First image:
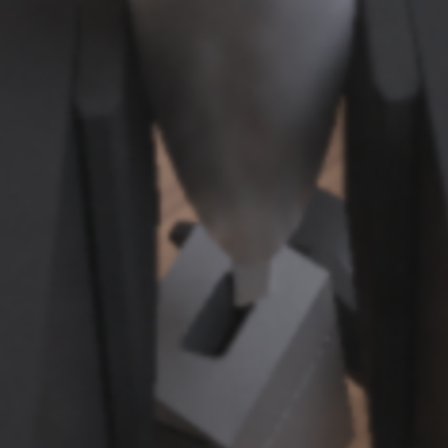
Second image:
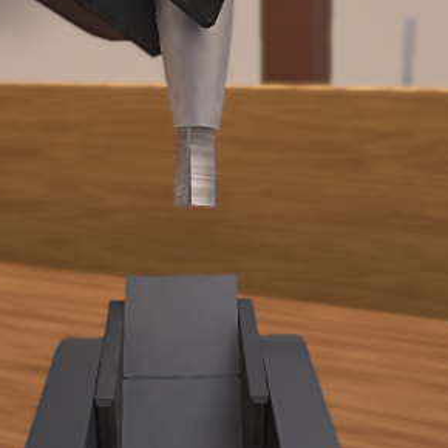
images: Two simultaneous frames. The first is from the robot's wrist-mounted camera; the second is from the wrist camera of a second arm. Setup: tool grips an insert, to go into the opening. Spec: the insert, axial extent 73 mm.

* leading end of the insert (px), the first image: [254, 264]
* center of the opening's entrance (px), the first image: [220, 317]
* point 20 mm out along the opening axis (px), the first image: [184, 212]
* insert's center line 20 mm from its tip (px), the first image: [250, 159]
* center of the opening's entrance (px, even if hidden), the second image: [180, 281]
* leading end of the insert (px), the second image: [198, 207]
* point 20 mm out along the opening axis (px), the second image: [179, 129]
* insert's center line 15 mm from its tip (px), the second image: [196, 92]
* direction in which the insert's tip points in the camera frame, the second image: [0.01, 0.97, -0.25]
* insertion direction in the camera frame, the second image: [0.02, 0.94, -0.34]
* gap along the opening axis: 8.8 mm
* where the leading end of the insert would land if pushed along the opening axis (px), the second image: [199, 278]
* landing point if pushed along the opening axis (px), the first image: [266, 307]
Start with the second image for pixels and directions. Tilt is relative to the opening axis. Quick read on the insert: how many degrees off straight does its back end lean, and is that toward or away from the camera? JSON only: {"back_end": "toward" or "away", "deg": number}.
{"back_end": "toward", "deg": 5.3}
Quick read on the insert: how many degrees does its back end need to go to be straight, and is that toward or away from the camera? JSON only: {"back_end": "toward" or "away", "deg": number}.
{"back_end": "away", "deg": 5.3}
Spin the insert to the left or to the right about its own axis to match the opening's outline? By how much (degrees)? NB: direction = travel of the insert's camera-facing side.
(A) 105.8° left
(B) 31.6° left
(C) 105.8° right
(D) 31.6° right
B
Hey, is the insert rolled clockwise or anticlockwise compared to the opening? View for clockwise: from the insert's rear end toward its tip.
anticlockwise
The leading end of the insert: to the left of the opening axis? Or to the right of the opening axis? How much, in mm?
2.2 mm right
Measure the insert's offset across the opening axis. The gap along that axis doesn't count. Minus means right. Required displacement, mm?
2.2 mm
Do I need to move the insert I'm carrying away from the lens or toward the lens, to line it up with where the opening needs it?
I need to move it away from the lens.
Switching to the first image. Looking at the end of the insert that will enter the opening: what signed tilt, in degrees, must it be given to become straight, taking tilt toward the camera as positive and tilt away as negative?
4.1°
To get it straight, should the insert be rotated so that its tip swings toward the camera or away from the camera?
Toward the camera
